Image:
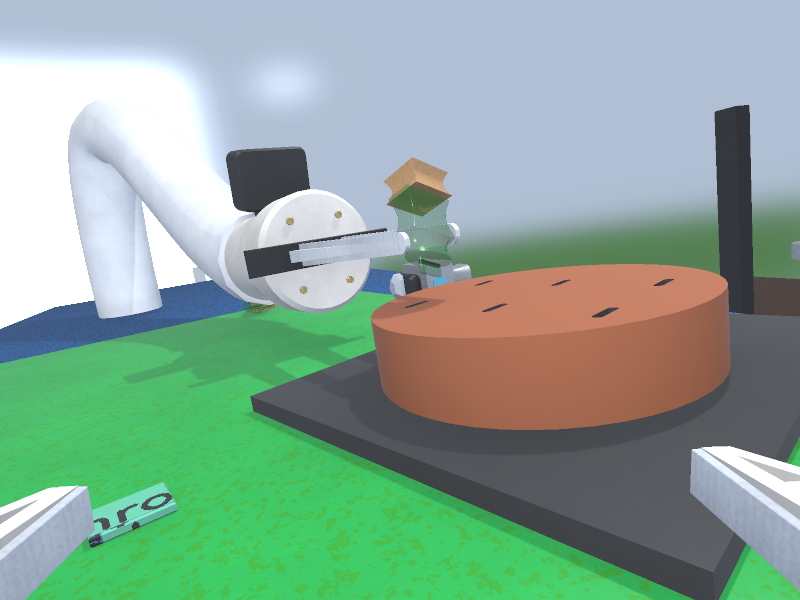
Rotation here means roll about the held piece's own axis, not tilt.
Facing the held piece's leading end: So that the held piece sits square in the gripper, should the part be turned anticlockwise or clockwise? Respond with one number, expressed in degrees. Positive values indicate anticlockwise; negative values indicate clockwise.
13
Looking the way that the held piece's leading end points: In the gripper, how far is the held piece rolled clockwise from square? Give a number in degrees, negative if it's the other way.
-13
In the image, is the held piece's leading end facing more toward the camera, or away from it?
toward
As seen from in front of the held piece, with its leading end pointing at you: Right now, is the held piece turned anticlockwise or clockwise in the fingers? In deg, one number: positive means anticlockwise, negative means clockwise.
-13
